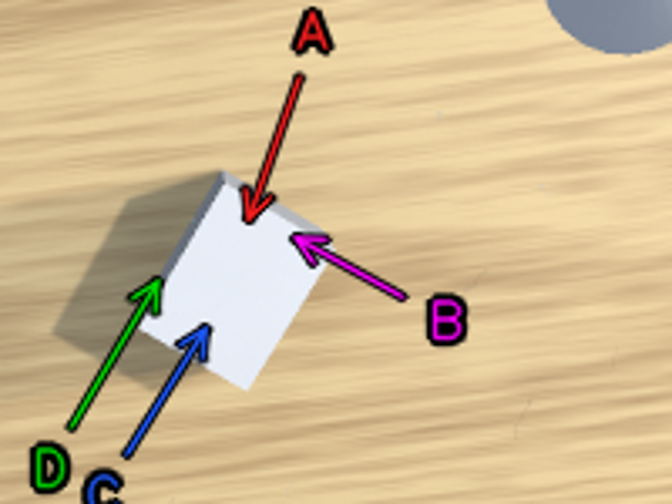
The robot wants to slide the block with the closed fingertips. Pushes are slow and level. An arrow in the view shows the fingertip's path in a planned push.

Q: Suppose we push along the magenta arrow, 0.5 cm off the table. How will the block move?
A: It slides, and turns counterclockwise by about 35° (seen from above).
